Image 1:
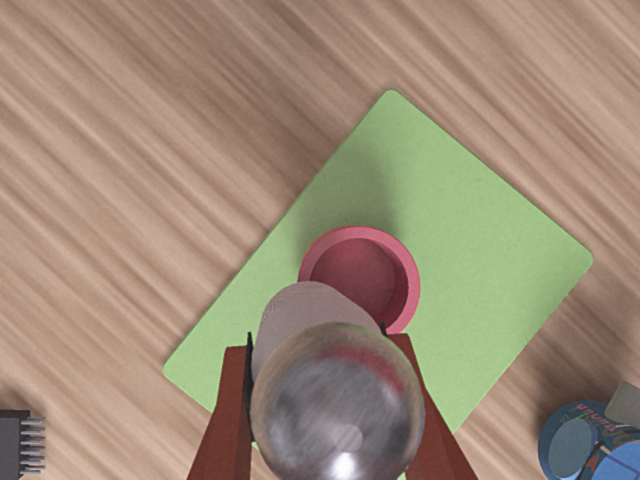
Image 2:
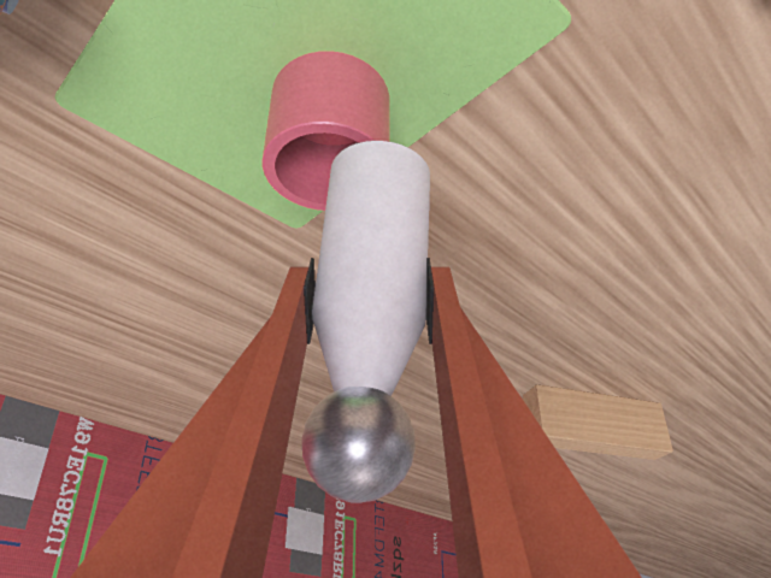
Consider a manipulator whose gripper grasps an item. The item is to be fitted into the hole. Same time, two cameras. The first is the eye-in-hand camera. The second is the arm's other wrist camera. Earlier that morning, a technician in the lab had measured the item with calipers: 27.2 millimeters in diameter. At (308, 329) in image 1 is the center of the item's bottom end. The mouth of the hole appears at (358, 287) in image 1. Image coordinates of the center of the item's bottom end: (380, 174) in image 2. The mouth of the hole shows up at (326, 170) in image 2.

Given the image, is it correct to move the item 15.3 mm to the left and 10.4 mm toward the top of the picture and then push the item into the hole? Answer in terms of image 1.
No. That move goes the wrong way. Swing the item's tail end 3° to the left and 3° toward the bottom of the picture, pivoting on its leading end. Move the item 15.3 mm to the right and 10.4 mm toward the top of the picture. Then push it straight in.
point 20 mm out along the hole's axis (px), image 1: (366, 297)
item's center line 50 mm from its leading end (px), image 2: (367, 339)
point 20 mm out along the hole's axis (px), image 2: (322, 224)
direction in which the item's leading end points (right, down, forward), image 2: [0.06, -0.86, 0.50]
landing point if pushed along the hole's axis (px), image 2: (380, 147)
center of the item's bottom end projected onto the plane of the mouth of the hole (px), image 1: (308, 322)
